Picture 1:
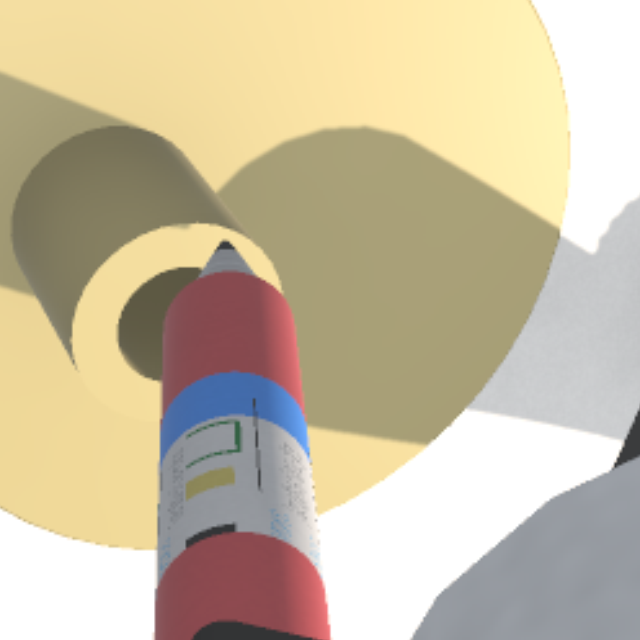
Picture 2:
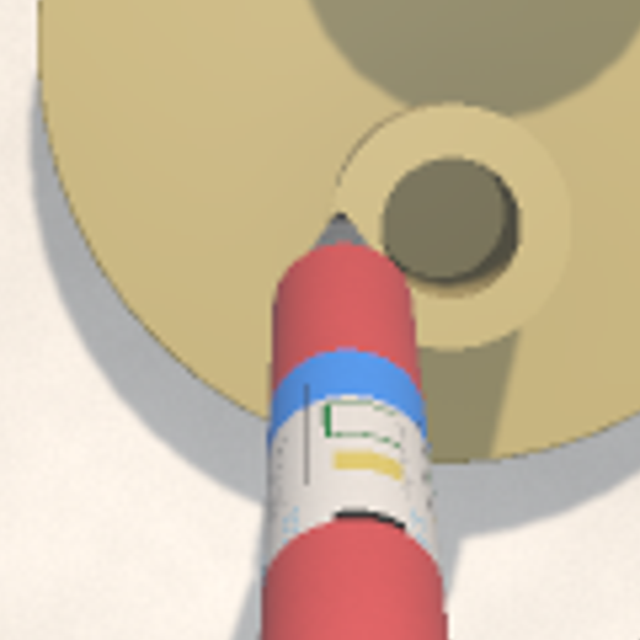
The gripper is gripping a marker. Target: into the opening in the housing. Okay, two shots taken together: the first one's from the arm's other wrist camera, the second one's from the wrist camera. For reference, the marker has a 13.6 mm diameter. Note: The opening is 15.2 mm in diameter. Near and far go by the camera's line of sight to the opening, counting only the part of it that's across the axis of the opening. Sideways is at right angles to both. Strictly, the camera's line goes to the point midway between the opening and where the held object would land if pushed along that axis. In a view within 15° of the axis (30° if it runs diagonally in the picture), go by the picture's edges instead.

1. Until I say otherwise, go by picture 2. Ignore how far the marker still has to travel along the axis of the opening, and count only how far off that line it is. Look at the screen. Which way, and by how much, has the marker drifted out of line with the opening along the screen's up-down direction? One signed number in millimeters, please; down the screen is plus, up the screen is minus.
-1.4 mm
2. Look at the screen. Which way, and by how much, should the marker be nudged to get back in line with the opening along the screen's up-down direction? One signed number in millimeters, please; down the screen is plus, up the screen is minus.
+1.4 mm
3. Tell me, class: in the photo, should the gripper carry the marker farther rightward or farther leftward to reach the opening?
It should carry it farther rightward.
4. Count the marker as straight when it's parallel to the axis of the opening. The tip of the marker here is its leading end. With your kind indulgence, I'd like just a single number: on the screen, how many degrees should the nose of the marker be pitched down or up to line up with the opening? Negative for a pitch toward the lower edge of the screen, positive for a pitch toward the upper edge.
-18°
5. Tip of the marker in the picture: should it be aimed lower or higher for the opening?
lower
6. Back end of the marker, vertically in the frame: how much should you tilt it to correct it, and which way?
18°, up
